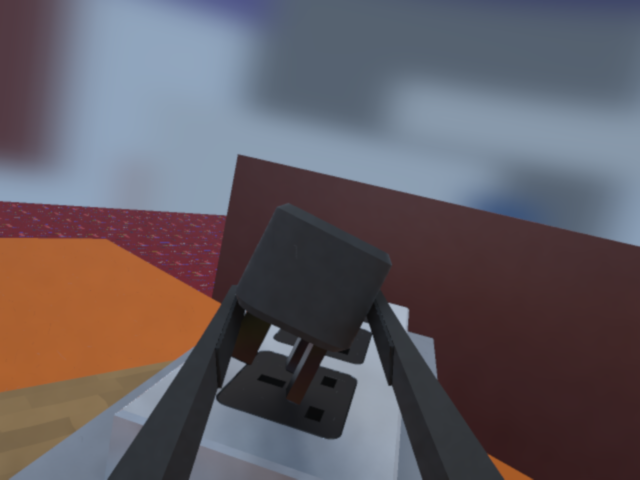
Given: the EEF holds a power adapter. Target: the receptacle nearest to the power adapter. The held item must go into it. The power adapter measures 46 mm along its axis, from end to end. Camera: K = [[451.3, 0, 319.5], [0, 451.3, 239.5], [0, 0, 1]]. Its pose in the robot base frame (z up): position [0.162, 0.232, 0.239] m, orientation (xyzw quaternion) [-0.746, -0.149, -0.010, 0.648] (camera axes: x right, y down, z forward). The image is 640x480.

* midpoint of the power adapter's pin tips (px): (261, 369)
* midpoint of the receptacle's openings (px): (293, 387)
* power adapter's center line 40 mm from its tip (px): (324, 246)
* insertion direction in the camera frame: [-0.21, 0.96, 0.16]
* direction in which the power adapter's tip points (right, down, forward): [-0.45, 0.89, 0.02]
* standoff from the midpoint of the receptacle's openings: 9.3 mm
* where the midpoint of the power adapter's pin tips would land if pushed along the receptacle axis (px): (255, 398)
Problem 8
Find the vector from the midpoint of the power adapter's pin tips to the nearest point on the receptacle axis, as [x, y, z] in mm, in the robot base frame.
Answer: [8.2, 12.9, 0.0]
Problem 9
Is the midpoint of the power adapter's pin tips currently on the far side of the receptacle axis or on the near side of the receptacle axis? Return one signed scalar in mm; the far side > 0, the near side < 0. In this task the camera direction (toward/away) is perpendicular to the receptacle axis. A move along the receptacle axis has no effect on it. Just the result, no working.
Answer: -10.9
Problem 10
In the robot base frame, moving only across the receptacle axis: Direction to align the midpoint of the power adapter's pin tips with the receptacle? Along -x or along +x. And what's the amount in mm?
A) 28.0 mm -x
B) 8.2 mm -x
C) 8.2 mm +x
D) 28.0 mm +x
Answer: C
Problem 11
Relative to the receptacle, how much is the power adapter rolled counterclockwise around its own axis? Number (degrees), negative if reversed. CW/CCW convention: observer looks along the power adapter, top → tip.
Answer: +15
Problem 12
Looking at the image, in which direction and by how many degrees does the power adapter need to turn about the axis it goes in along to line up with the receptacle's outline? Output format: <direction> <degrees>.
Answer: clockwise 15
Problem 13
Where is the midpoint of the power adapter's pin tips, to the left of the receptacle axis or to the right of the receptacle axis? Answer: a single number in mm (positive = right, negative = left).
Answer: -10.7
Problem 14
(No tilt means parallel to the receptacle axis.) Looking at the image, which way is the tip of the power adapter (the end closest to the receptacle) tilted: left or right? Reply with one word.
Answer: left
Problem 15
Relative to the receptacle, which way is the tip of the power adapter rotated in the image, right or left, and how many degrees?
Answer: Left, 15 degrees
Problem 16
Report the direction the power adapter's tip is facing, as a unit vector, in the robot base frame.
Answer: [-0.23, -0.17, -0.96]
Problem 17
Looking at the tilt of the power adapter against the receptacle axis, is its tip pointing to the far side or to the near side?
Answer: near side
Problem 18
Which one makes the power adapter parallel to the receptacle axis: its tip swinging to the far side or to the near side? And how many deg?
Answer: far side, 7 deg
